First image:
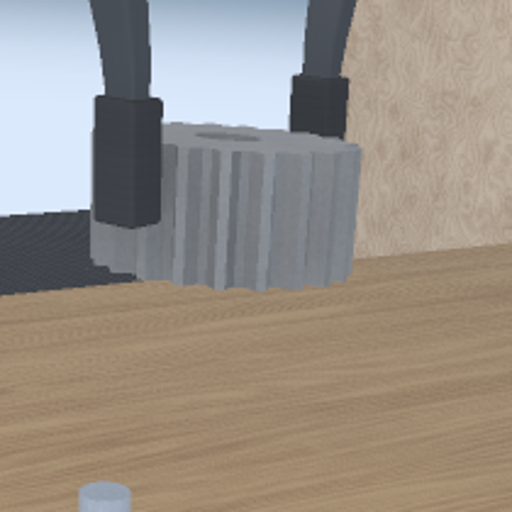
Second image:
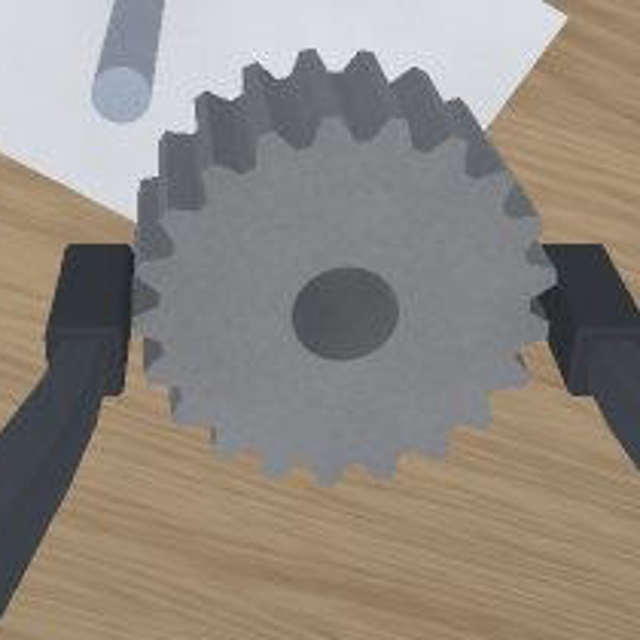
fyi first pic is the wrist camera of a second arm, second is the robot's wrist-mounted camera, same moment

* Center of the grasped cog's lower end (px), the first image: (221, 264)
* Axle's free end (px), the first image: (105, 491)
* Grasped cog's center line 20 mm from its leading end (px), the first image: (227, 155)
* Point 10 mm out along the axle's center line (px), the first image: (105, 441)
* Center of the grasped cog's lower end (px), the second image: (321, 227)
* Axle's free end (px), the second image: (121, 95)
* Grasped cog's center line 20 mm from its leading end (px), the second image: (341, 301)
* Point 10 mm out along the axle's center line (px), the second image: (116, 119)
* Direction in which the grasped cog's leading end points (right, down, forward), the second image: [-0.05, -0.45, 0.89]
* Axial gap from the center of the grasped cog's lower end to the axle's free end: 38.9 mm
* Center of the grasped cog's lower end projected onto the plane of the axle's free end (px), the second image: (304, 115)
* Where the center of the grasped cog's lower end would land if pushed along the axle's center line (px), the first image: (213, 455)
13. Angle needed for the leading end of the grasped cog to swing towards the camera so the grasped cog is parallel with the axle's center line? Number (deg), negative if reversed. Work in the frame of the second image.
1.4
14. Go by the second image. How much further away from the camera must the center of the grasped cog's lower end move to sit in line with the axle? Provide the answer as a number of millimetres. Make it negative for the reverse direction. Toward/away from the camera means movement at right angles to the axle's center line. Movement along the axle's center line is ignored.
-2.7
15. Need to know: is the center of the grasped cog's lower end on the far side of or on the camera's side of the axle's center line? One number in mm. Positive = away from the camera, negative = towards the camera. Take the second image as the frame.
2.7
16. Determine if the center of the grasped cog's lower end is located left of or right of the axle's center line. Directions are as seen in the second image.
Right
